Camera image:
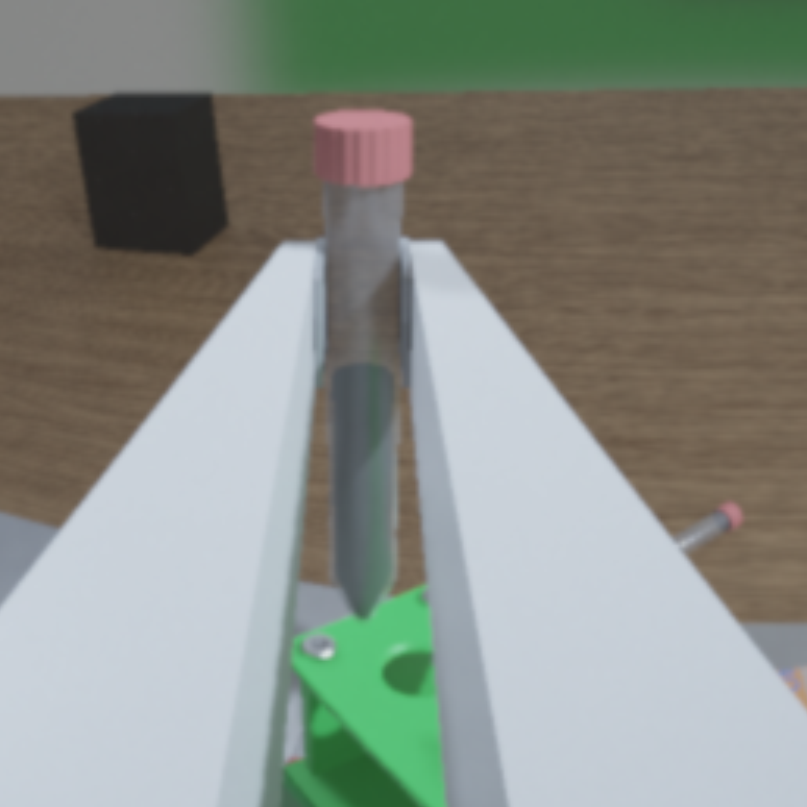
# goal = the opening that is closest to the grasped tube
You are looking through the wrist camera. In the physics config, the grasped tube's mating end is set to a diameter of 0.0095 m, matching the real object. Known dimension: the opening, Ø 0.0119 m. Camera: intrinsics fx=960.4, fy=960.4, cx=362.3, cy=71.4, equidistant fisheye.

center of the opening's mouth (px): (417, 669)
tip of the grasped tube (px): (362, 619)
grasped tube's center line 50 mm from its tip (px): (362, 327)
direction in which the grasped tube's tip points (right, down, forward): [0.00, 0.99, 0.15]
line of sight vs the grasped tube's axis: 49°
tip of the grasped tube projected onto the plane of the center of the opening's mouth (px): (362, 689)
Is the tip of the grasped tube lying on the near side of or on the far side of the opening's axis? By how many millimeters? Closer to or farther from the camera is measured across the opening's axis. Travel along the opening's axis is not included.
near side, 5.0 mm
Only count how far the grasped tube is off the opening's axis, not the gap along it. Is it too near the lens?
Yes
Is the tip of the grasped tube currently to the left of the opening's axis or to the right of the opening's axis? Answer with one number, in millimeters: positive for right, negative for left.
-8.7
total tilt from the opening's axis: 0°
